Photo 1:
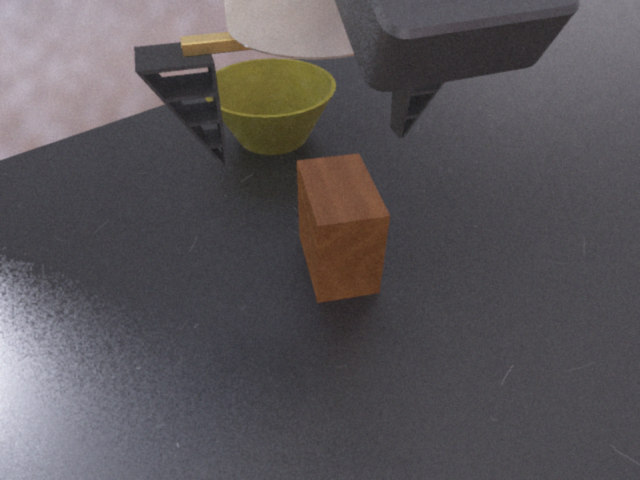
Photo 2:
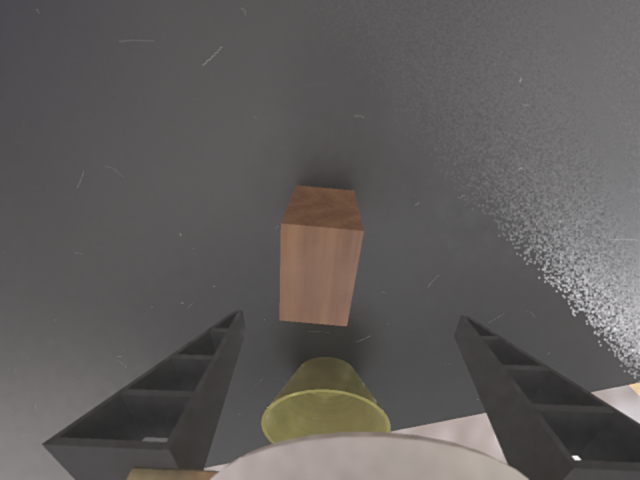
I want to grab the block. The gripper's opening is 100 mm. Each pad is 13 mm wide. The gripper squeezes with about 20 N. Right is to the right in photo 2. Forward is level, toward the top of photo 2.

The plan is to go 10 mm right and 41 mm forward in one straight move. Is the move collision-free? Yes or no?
Yes
